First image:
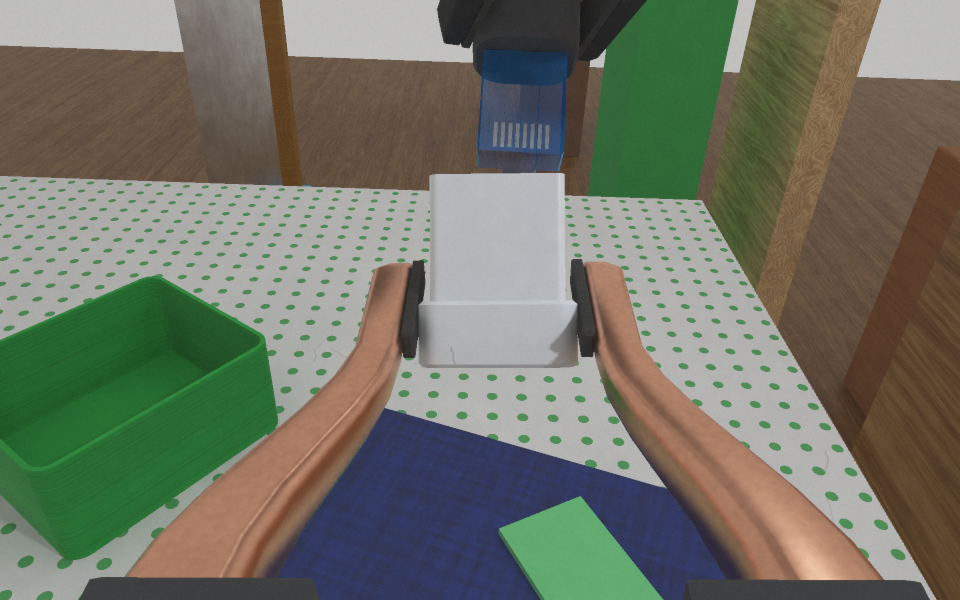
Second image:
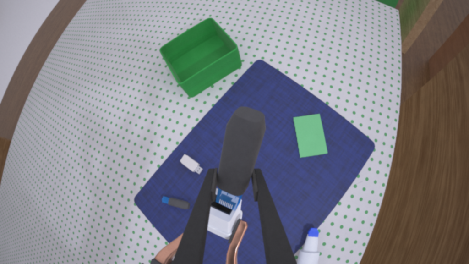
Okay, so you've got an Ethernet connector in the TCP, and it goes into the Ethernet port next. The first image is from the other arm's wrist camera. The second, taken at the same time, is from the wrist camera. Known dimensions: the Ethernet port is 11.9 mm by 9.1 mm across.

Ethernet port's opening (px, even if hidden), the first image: (496, 185)
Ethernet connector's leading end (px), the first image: (519, 161)
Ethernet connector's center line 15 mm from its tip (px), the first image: (524, 62)
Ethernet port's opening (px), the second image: (222, 204)
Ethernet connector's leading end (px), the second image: (227, 202)
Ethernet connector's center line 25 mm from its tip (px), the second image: (236, 170)
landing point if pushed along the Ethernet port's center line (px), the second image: (227, 205)
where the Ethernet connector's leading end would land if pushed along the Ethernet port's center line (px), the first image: (519, 185)

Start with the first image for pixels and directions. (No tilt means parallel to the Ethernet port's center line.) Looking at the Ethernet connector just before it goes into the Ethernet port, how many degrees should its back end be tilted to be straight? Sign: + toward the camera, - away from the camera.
+11°

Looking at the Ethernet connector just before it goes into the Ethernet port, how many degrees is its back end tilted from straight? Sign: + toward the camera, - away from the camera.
-11°

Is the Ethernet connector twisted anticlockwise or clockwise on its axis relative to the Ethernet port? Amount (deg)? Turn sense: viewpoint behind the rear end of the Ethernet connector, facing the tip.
0°

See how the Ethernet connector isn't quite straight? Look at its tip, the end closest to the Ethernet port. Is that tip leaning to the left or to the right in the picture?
Left

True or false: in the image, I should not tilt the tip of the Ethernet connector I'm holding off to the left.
True

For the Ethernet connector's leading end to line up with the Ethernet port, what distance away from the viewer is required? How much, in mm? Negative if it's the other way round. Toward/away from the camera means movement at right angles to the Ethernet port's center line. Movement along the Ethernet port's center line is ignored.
-1

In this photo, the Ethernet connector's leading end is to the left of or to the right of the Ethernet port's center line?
right

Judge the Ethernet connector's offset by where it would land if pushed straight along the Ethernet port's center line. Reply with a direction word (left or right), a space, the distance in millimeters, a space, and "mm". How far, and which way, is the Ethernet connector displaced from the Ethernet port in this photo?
right 3 mm

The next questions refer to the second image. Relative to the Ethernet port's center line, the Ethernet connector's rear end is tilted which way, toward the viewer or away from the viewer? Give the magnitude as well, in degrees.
8° away

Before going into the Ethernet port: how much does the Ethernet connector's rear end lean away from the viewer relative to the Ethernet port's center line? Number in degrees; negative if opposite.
+8
